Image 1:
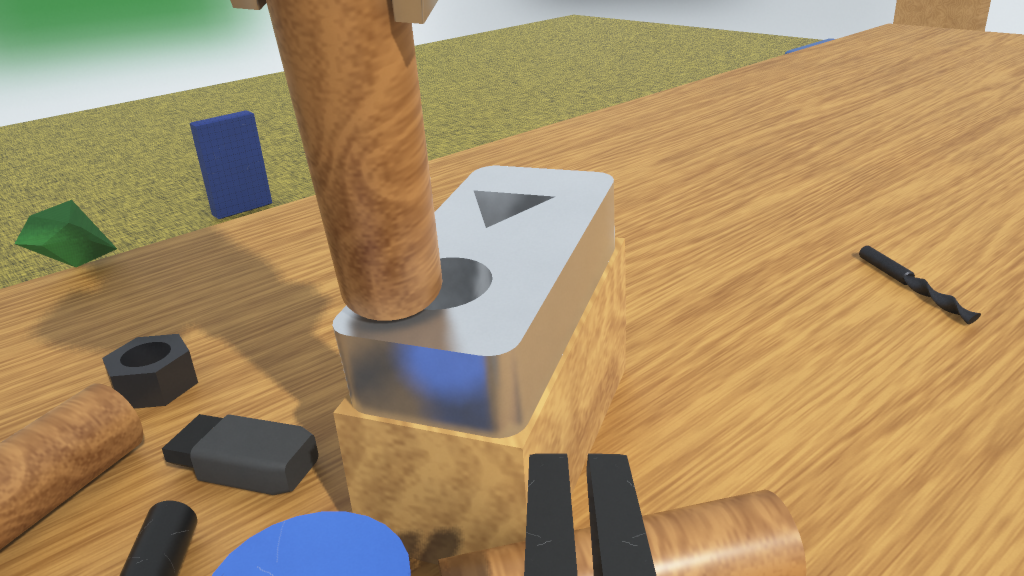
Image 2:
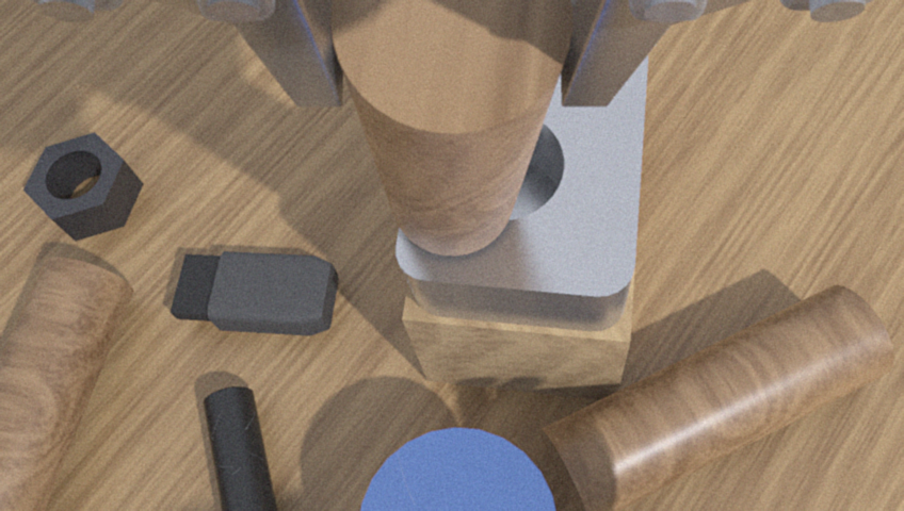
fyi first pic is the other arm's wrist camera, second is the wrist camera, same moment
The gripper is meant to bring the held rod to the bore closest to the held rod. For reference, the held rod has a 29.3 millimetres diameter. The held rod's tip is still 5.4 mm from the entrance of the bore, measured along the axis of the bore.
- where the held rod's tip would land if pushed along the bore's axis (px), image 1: [394, 298]
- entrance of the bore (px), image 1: [442, 282]
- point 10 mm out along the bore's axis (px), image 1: [438, 253]
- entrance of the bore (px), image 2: [502, 164]
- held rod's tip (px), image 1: [391, 282]

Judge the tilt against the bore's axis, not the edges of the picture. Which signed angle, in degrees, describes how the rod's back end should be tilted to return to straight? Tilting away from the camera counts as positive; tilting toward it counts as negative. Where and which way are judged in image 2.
+13.9°
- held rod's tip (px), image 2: [452, 194]
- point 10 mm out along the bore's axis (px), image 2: [499, 144]

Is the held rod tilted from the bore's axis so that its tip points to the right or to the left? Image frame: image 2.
left

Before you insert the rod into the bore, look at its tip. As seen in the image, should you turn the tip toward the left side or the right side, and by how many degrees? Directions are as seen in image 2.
The right side, 4.2 degrees
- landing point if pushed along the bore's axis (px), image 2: [454, 203]
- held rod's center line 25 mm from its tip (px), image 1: [379, 216]

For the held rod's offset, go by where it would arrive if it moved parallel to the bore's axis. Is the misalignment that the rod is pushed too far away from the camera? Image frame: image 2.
No

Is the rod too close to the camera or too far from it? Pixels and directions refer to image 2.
Too close
